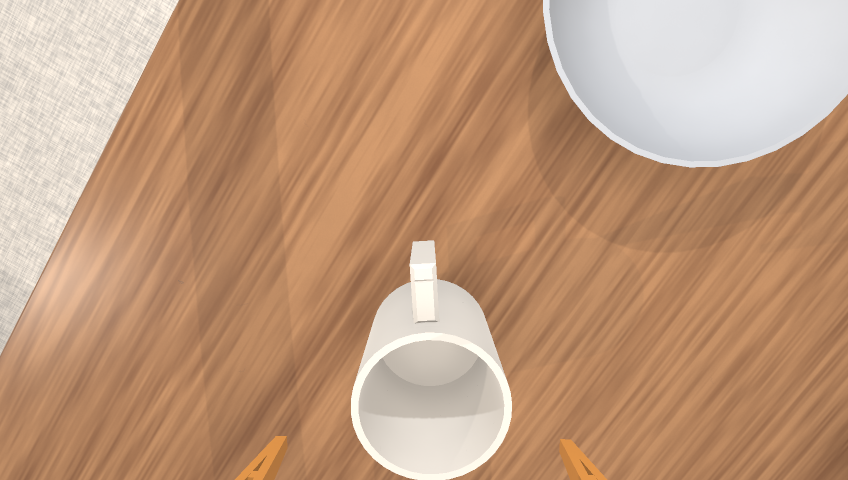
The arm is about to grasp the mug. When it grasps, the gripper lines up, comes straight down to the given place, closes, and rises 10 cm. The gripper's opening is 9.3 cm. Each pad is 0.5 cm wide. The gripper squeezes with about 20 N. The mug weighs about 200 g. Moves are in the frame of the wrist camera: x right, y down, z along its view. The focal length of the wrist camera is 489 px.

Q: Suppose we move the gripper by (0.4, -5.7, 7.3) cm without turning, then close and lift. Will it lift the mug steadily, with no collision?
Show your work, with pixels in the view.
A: Open fingertips: (336, 264) and (526, 266)
Their height above the table: 5.7 cm
Way in: clear.
The fingers overlap it by 2.0 cm from their tips.
Width at the pads: 1.1 cm
Once gripped, the pads press on it head-on.
Weight: about 200 g
Center of mass: (429, 350), 5.2 cm horizontally from the middle of where it's gripped
The pads can hold that.
Answer: Yes

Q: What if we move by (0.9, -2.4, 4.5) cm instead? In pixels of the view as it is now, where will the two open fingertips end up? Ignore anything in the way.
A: (336, 343) and (551, 345)

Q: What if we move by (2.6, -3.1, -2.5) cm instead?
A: (351, 371) and (670, 375)

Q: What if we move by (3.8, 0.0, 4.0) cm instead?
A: (404, 403) and (624, 405)

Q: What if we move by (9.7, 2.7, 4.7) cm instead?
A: (539, 459) and (752, 462)
